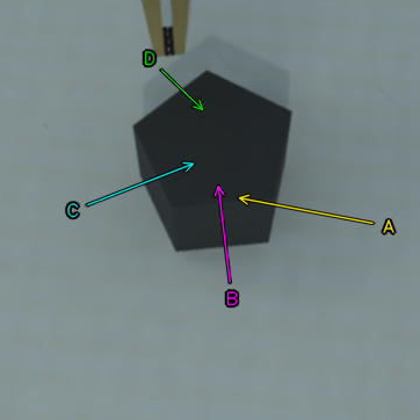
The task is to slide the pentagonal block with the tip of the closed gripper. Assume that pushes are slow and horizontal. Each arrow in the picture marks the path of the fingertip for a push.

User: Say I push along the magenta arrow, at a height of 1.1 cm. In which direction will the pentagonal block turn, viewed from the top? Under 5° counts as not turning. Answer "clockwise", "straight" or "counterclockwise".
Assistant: straight
